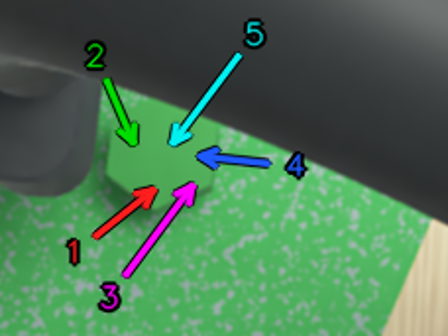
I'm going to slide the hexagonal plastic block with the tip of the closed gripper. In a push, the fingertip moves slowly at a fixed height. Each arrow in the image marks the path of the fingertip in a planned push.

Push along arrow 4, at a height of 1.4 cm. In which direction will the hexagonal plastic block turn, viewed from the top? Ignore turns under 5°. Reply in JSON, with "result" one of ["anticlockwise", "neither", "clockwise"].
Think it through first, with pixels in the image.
The push goes from (267, 163) to (200, 156).
In the image, it goes mostly left.
The center of mass is at (164, 153).
The push's line passes through the center of mass.
Pushing left, through the center of mass, slides it with almost no turn.
Answer: {"result": "neither"}
